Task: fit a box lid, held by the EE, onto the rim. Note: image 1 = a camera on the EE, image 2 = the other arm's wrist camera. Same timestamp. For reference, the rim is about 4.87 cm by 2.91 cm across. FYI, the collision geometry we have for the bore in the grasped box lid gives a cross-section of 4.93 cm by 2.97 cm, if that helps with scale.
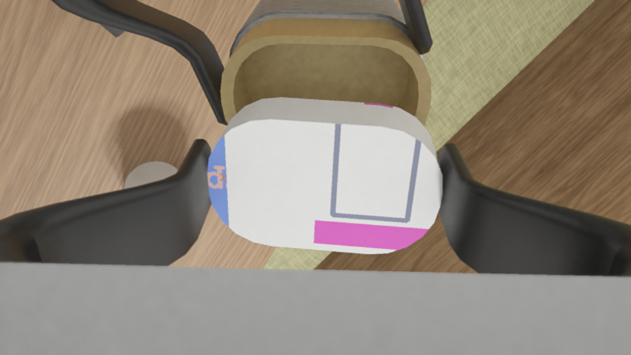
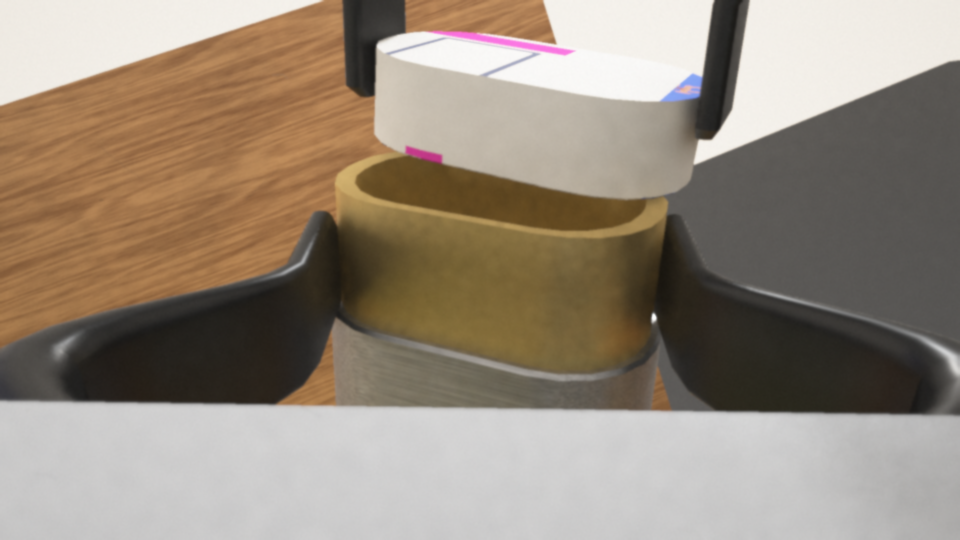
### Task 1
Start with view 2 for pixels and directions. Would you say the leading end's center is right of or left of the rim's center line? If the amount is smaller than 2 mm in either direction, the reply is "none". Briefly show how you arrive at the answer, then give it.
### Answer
Leading end at (529, 149), rim at (497, 187)
Gap along the axis ≈ 1.8 mm
Pushed straight on, it lands at (528, 159)
Its miss has a component of 29.6 px right
Scale that way ≈ 6.49 px/mm
Offset = 29.6 / 6.49 = 4.6 mm
Answer: right

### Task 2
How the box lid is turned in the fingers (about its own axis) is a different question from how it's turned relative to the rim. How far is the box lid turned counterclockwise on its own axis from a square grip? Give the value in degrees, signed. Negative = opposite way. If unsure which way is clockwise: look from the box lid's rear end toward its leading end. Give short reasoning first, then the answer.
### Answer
Across its leading end, its midline runs from (390, 119) to (688, 183)
Square in the fingers, that would run from (388, 120) to (689, 182)
So it's rolled about 2° clockwise
Answer: -2

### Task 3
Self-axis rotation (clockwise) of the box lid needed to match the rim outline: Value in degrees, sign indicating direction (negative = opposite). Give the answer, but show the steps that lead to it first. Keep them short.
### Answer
Across its leading end, its midline runs from (390, 119) to (688, 183)
Matched to the rim, that would run from (389, 120) to (688, 182)
So it's rolled about 1° clockwise
Answer: -1

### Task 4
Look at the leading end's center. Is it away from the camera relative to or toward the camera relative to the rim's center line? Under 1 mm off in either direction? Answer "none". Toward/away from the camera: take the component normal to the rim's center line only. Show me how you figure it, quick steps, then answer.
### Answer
View 2: leading end at (529, 149), rim at (497, 187)
View 1: leading end at (327, 162), rim at (325, 99)
Let g be the gap along the axis, d the offset away from view 2's camera, and s the offset to the right in view 2
s ≈ 4.6 mm
In view 2 it looks 6.3 mm out along the axis: 0.95 g + 0.32 d - 0.01 s = 6.3
In view 1 it looks 15.1 mm out along the axis: 0.34 g + 0.89 d + 0.32 s = 15.1
Solving: g = 1.7 mm, d = 14.6 mm
Answer: away

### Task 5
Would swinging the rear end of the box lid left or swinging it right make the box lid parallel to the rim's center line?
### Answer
left

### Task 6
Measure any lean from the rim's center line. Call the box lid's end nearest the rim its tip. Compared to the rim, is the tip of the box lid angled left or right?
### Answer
Left.

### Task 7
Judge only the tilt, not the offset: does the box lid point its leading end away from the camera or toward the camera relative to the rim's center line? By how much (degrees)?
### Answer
away, 1°
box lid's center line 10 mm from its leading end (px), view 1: (324, 181)
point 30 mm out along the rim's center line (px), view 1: (324, 155)
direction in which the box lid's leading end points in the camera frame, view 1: [0.09, -0.47, 0.88]
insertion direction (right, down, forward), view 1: [0.02, -0.47, 0.88]
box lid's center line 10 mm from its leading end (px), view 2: (536, 87)
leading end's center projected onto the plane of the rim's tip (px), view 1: (327, 159)

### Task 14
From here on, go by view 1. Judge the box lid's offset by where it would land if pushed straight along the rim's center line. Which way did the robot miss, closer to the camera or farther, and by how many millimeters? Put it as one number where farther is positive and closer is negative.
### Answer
+15.4 mm
